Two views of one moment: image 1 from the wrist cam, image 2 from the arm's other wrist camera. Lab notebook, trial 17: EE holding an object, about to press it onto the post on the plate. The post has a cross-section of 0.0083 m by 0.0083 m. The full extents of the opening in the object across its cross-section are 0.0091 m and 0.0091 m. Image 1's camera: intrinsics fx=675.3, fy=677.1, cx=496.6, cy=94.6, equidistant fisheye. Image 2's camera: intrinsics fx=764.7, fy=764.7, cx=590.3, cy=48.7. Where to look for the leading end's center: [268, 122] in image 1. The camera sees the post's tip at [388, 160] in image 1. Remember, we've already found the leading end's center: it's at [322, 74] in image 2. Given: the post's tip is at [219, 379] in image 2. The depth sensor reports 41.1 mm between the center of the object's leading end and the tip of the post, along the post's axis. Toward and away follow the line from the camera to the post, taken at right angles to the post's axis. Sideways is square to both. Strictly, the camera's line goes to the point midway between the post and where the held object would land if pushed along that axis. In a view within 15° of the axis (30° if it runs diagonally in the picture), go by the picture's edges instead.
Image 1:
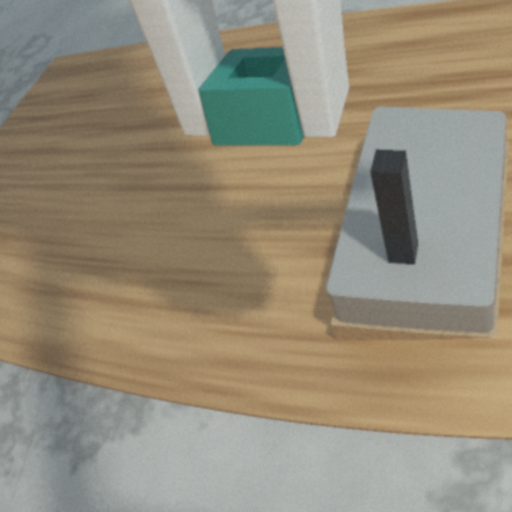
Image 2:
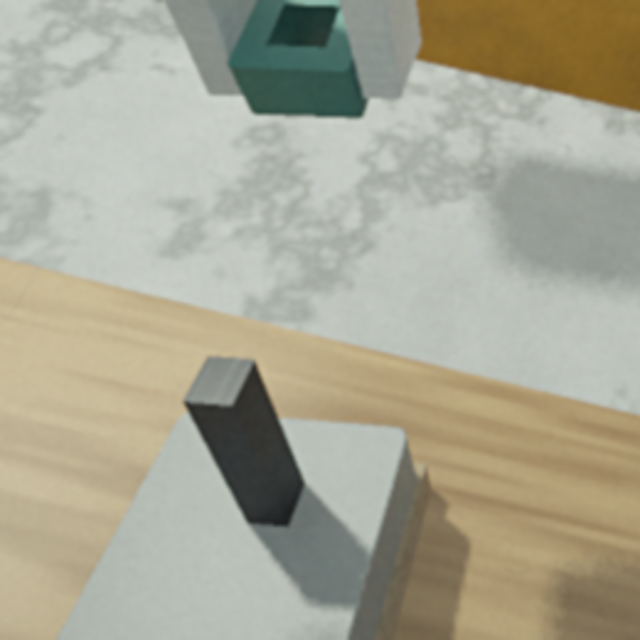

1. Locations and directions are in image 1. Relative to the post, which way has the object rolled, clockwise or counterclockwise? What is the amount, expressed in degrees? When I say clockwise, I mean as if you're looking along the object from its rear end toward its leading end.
Counterclockwise, 3.1 degrees
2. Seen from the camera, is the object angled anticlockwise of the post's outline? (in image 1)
Yes
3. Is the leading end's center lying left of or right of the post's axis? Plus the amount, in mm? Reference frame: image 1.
Left, 24.4 mm
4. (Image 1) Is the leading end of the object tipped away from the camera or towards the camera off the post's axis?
Towards
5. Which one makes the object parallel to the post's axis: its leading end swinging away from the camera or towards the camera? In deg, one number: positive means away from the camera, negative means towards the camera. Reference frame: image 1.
+13.0
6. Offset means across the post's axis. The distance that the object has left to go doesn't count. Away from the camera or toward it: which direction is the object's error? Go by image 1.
Toward the camera.
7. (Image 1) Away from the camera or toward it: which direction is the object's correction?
Away from the camera.
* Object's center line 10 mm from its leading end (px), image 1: [259, 75]
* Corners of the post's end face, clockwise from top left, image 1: [375, 148], [406, 150], [401, 173], [370, 171]
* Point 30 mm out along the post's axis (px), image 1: [374, 71]
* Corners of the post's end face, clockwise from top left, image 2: [207, 355], [254, 358], [231, 405], [181, 401]
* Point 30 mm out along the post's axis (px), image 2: [161, 256]
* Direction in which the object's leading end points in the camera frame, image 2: [-0.02, 0.68, 0.73]
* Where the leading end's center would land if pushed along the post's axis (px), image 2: [363, 244]
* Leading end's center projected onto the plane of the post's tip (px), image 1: [309, 249]
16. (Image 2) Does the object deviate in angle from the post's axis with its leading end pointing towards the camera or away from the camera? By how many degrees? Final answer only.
Away, 12.0 degrees
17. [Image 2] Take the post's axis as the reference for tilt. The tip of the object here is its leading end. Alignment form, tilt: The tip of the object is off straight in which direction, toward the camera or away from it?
The tip is off straight by 12.0° away from the camera.
